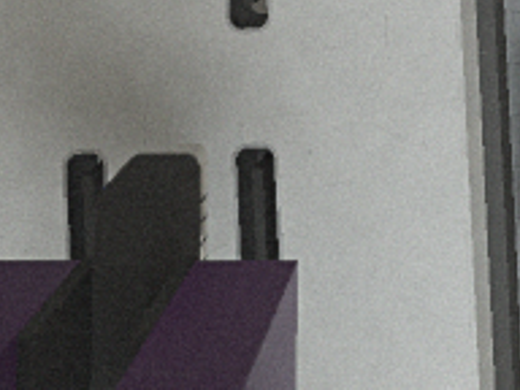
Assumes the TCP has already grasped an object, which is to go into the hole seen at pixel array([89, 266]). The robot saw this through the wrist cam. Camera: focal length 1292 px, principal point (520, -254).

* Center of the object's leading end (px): (187, 265)
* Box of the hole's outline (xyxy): [66, 153, 112, 380]
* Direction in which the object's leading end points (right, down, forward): [-0.01, 0.01, 1.00]
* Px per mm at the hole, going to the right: 6.9
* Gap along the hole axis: 16.9 mm
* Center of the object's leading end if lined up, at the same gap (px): (39, 317)
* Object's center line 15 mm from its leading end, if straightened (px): (148, 315)
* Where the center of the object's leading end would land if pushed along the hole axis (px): (223, 220)
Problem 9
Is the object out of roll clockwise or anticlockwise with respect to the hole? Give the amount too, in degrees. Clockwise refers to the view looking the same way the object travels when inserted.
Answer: 3° clockwise
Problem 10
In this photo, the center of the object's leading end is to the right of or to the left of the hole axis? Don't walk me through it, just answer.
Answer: Right
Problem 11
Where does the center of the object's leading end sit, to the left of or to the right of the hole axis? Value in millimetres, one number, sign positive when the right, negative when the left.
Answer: 19.4
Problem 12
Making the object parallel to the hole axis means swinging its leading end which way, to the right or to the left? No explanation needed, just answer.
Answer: Right
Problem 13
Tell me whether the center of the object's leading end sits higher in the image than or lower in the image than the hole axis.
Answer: Higher
